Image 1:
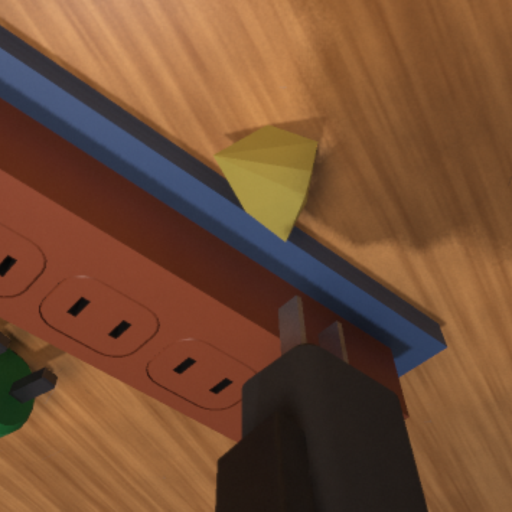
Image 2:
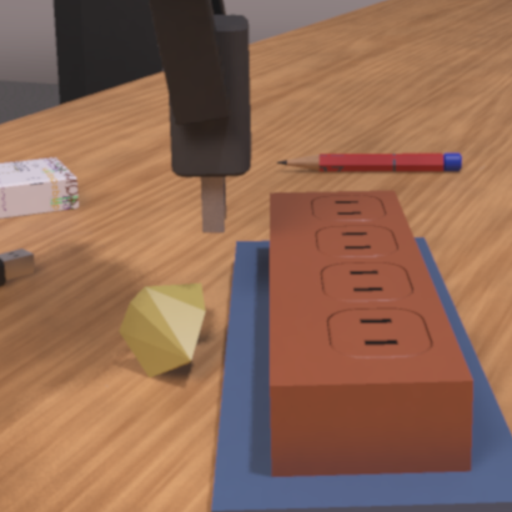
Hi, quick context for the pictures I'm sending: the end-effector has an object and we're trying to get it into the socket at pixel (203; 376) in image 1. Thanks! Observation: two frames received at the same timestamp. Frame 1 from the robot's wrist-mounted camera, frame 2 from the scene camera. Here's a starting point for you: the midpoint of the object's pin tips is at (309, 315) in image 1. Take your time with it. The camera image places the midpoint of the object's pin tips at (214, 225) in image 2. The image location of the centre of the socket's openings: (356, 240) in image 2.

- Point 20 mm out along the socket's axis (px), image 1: (197, 455)
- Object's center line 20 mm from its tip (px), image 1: (320, 399)
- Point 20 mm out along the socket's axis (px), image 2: (356, 174)
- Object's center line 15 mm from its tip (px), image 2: (213, 176)
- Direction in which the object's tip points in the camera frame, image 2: [0.01, 0.97, 0.23]
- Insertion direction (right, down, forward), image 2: [0.01, 0.97, 0.23]
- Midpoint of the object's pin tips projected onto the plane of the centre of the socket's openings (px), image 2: (215, 243)
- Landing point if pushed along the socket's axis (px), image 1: (307, 296)
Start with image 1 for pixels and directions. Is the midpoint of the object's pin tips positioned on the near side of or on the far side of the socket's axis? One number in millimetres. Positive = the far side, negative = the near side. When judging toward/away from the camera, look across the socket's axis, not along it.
-31.1
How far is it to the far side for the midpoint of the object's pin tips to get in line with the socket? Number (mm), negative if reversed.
31.1
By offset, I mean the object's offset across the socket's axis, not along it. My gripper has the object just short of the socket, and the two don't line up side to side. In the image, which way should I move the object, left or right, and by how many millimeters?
Left, 27.1 mm
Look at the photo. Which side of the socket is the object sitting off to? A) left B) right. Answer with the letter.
B
